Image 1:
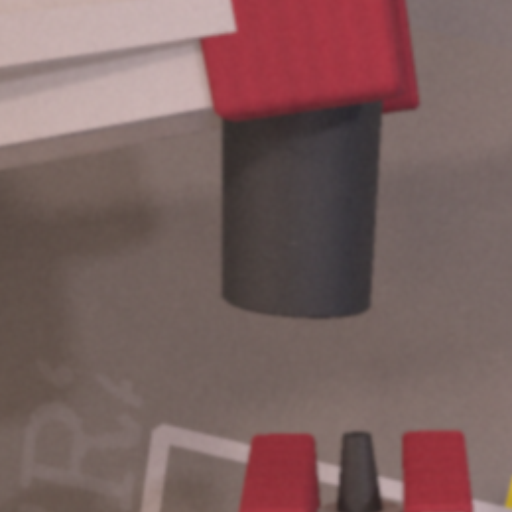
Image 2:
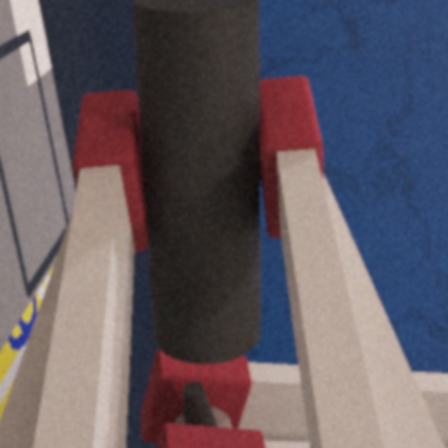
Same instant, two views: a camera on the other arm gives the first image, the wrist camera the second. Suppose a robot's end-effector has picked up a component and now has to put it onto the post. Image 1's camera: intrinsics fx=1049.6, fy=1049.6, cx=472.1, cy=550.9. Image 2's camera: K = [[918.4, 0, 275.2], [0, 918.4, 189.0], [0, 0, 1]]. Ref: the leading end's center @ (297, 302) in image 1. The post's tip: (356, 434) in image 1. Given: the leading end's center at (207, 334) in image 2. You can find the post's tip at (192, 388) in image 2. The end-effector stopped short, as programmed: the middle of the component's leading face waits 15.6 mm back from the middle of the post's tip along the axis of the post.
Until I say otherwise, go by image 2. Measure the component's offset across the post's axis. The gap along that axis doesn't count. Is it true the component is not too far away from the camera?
Yes

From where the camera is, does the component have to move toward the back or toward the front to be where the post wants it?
back

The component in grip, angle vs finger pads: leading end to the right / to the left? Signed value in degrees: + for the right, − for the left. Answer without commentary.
-4

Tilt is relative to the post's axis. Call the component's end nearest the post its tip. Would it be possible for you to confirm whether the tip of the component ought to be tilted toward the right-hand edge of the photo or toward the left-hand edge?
It ought to be tilted toward the right-hand edge.

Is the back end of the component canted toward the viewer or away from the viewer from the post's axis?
Away

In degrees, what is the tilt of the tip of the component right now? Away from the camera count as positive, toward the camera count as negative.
-5°

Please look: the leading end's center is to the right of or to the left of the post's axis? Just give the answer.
Right

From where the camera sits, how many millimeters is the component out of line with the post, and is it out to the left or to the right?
3.9 mm, to the right
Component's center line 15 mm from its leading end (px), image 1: (301, 158)
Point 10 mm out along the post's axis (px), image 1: (353, 349)
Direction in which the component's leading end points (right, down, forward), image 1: [-0.10, 0.91, 0.41]
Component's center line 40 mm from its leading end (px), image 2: (198, 82)
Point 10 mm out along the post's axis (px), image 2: (183, 342)
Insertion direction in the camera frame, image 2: [0.10, 0.85, 0.52]
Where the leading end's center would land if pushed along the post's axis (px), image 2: (220, 408)
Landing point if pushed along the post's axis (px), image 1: (304, 442)
